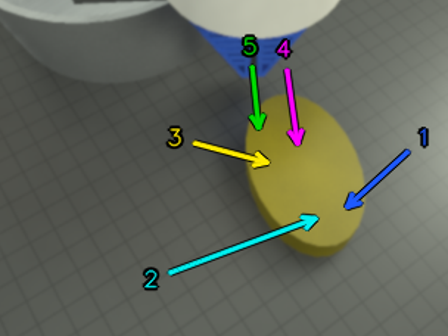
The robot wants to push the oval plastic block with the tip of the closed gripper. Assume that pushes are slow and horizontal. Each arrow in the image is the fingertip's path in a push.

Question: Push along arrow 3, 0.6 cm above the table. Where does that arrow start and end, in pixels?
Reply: From (194, 143) to (266, 162)

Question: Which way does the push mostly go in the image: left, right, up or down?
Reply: right

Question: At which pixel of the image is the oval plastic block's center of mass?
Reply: (302, 172)

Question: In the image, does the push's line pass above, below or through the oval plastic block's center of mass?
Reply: Through it

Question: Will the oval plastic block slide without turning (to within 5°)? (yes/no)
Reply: yes
